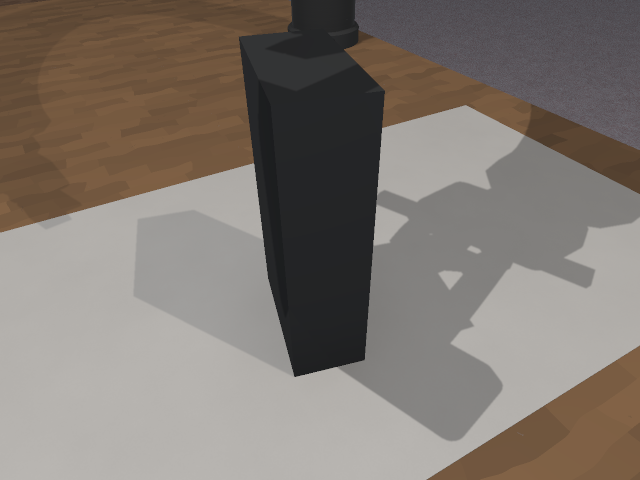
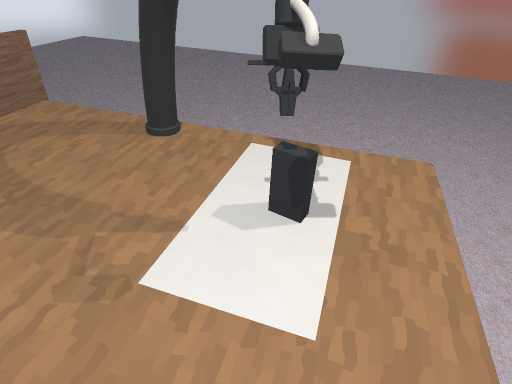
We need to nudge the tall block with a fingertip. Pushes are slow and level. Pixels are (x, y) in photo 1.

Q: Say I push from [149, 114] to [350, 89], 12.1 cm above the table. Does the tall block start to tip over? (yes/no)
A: yes
